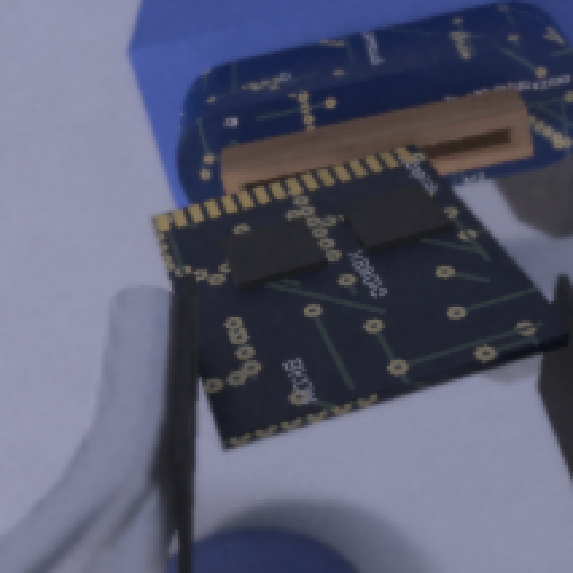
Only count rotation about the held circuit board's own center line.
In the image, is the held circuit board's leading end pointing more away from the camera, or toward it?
away
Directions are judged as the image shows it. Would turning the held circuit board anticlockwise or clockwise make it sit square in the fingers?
clockwise
